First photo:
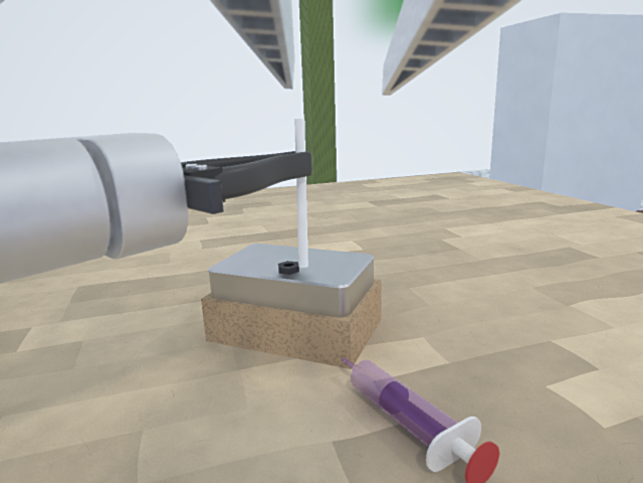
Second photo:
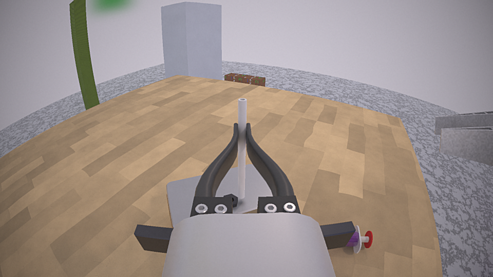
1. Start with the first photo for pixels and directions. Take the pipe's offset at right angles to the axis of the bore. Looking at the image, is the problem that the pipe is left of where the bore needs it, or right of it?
It's right of it.

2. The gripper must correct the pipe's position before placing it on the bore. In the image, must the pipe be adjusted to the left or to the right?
To the left

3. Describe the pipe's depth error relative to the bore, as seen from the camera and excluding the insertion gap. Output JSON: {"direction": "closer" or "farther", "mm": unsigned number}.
{"direction": "closer", "mm": 5.1}

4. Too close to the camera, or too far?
Too close.
